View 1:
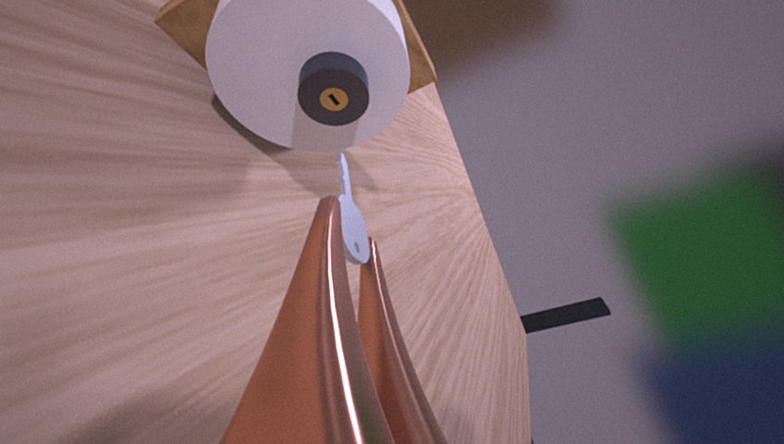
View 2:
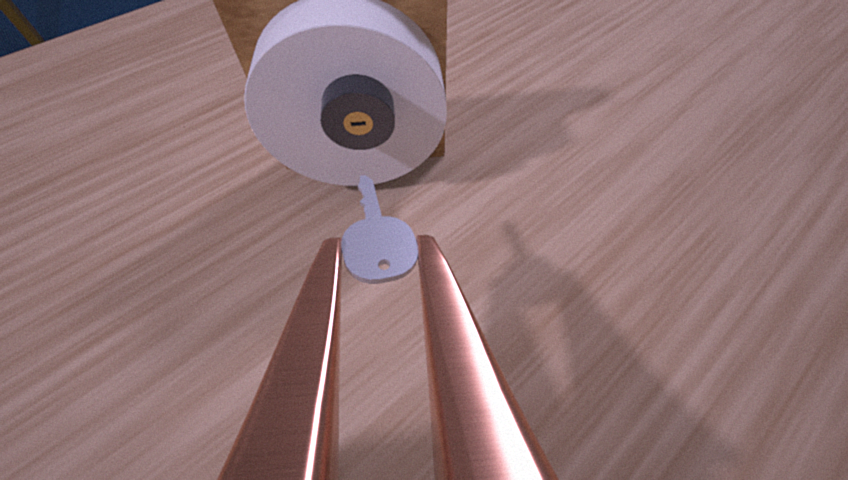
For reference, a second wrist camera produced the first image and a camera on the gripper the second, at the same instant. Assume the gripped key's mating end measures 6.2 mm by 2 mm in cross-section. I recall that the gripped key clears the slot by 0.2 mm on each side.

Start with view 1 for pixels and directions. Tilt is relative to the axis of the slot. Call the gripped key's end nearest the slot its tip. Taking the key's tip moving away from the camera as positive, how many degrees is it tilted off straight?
-8°
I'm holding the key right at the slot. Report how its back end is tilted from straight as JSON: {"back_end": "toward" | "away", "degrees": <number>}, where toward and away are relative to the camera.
{"back_end": "away", "degrees": 8}
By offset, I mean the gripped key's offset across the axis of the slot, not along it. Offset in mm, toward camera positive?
-0.9 mm
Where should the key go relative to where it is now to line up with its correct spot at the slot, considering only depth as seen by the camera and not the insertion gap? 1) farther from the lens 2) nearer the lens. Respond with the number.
2
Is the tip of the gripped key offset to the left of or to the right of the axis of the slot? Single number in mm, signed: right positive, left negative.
2.4
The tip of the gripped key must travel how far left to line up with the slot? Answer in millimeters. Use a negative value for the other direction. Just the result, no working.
2.4
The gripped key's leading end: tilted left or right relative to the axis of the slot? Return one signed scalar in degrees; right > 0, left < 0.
-6
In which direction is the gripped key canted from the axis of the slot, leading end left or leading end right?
left
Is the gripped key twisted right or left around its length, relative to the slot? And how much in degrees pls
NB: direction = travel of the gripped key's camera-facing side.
6 deg right
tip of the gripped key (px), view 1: [340, 154]
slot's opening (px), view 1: [334, 99]
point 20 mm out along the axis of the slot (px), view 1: [334, 131]
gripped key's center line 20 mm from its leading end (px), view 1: [346, 198]
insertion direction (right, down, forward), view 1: [-0.09, -0.81, 0.57]
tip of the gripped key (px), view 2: [362, 177]
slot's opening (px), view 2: [358, 123]
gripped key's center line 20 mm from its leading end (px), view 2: [372, 218]
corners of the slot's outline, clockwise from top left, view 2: [350, 122], [365, 120], [366, 125], [351, 126]
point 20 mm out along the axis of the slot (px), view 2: [358, 157]
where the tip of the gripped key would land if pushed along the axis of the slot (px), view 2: [362, 120]
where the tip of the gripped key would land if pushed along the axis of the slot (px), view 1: [339, 101]
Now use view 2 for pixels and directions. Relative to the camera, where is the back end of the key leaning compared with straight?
Toward the camera
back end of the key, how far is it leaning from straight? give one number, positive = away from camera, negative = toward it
-2°
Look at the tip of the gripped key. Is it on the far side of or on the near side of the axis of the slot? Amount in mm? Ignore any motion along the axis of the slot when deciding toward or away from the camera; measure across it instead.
1.8 mm to the near side
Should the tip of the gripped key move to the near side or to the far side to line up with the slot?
far side
